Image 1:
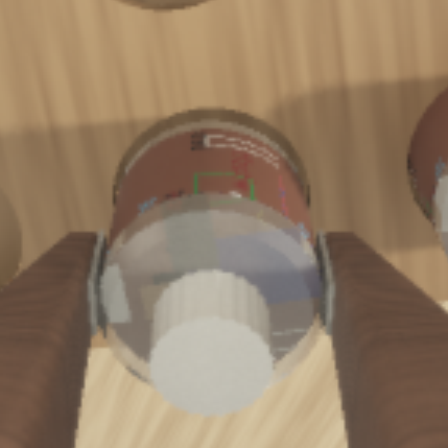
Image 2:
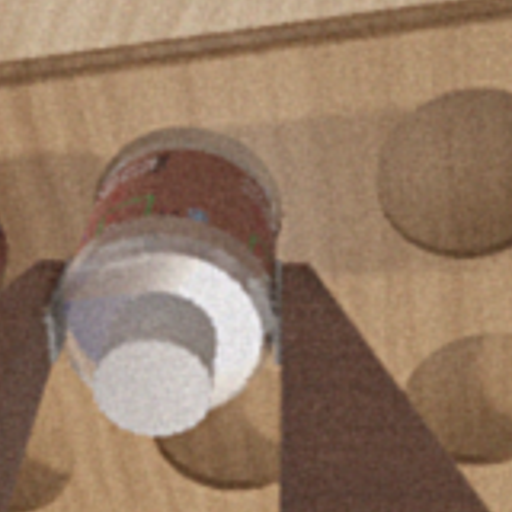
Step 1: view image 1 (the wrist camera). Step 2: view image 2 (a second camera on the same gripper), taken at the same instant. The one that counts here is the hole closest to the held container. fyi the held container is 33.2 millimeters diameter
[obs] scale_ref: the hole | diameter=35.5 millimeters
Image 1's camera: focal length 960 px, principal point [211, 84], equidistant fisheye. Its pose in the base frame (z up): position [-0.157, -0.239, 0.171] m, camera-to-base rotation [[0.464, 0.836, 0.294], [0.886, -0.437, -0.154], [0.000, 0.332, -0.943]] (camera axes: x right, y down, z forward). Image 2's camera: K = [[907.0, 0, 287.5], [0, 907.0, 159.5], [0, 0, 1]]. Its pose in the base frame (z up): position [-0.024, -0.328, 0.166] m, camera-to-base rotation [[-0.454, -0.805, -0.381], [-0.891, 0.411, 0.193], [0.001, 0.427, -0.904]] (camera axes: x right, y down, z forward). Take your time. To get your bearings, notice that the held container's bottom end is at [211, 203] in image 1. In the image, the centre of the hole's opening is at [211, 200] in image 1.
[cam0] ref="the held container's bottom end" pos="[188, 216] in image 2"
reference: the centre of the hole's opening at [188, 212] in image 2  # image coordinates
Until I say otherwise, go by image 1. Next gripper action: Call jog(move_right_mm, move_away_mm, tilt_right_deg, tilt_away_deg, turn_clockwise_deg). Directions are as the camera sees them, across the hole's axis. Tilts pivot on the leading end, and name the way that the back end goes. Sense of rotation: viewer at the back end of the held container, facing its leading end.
jog(0.0, 0.1, 0, 0, 0)
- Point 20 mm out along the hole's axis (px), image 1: [211, 255]
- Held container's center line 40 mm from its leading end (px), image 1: [211, 329]
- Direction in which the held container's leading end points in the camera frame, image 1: [0.00, -0.33, 0.94]
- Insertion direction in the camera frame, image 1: [0.00, -0.33, 0.94]
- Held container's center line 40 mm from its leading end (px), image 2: [161, 347]
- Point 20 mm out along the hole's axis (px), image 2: [177, 269]
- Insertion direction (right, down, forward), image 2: [0.00, -0.43, 0.90]
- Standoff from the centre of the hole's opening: 1.5 mm
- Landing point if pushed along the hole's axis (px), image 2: [188, 212]
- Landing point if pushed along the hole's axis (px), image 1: [211, 199]
